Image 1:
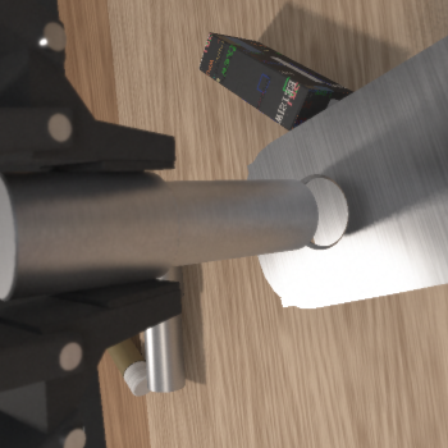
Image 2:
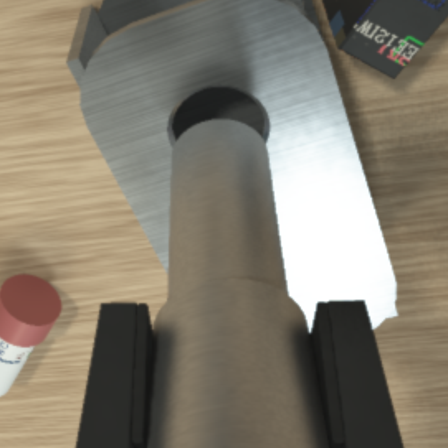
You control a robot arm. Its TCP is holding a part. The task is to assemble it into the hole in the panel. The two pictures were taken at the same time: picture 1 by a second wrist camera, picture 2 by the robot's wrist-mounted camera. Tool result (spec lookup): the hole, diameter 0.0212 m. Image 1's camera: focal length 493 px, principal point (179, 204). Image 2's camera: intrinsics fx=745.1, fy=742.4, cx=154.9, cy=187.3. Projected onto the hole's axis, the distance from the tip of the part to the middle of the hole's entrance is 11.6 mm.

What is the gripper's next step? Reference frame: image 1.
It's lined up and straight, so guide it straight in.
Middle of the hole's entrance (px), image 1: (316, 212)
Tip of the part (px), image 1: (290, 214)
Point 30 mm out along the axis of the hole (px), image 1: (242, 218)
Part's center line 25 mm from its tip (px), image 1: (224, 219)
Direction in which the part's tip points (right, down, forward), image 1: [0.82, -0.04, 0.57]
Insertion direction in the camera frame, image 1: [0.83, -0.05, 0.56]
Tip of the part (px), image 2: (219, 159)
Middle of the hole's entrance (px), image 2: (218, 129)
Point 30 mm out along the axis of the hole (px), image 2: (222, 214)
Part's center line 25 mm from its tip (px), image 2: (224, 237)
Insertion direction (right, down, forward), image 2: [0.04, -0.61, 0.79]
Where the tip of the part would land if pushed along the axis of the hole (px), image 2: (218, 130)
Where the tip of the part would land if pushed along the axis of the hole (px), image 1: (316, 212)
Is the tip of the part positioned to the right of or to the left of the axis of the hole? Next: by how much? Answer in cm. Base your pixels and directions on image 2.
0.00 cm
